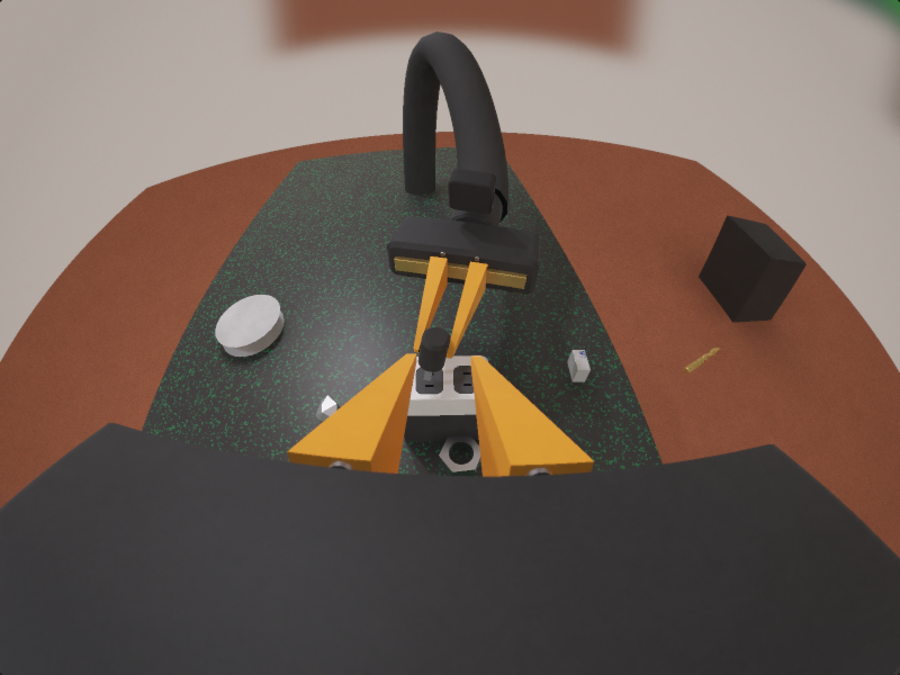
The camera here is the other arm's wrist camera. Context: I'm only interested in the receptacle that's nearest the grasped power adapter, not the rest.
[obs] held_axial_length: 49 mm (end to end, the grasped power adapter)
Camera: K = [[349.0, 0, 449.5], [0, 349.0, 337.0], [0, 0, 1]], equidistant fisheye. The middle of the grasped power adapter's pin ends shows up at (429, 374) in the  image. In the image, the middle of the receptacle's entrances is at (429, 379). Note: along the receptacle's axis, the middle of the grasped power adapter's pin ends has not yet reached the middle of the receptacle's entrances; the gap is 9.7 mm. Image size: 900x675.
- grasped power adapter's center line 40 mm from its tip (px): (434, 344)
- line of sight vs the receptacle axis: 35 deg
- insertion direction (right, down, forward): [0.00, 0.67, 0.74]
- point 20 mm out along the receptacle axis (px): (428, 366)
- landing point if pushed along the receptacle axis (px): (429, 380)
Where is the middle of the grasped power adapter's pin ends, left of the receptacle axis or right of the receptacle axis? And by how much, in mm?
0 mm
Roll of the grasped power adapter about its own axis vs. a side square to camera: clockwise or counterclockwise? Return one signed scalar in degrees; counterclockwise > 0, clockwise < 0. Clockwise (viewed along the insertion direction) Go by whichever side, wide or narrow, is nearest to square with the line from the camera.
-6
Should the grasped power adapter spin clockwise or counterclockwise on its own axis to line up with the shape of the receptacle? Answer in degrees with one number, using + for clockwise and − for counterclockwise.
-14
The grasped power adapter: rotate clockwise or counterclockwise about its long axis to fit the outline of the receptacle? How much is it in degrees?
counterclockwise, 14 deg
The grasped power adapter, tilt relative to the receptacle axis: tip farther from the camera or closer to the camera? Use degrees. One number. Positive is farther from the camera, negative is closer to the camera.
0
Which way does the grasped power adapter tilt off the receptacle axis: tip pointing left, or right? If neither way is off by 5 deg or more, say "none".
left
